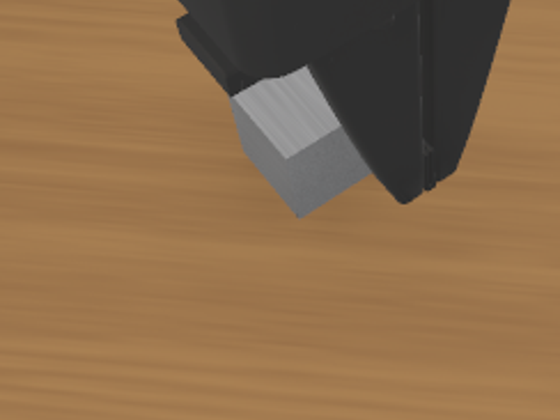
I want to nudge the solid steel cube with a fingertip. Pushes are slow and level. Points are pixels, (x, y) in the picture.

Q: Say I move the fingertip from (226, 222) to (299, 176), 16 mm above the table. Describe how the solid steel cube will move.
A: It slides, and turns counterclockwise by about 30° (seen from above).
